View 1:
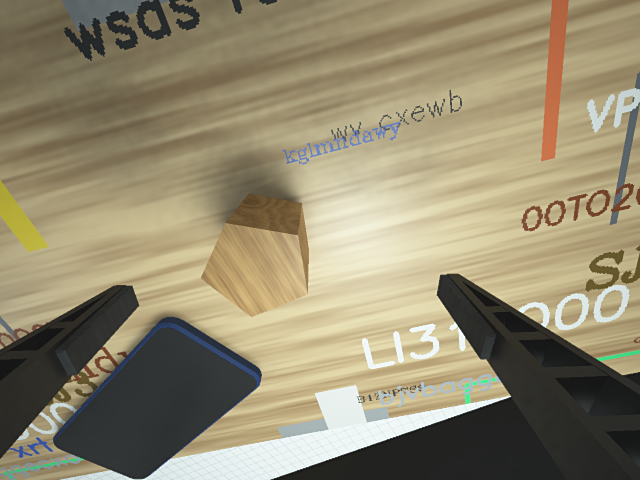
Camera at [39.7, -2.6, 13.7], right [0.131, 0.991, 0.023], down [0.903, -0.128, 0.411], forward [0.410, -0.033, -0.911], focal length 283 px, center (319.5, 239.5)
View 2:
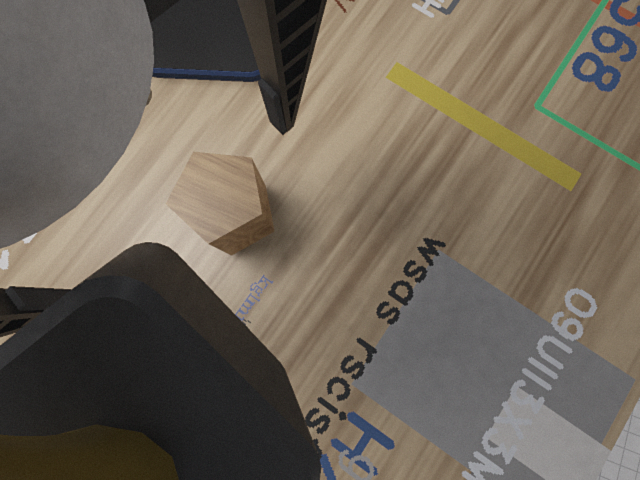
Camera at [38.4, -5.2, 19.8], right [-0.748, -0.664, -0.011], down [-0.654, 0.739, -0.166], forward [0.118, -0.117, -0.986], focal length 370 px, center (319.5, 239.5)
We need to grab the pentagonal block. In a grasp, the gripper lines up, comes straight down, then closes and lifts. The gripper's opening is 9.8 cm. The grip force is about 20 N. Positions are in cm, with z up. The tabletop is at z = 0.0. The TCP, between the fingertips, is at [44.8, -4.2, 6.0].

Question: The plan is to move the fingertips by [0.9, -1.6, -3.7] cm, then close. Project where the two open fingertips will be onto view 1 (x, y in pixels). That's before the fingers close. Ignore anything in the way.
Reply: [157, 267] and [370, 259]

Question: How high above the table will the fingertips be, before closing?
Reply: 2.2 cm

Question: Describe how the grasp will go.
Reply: It's held firmly, and lifts cleanly.
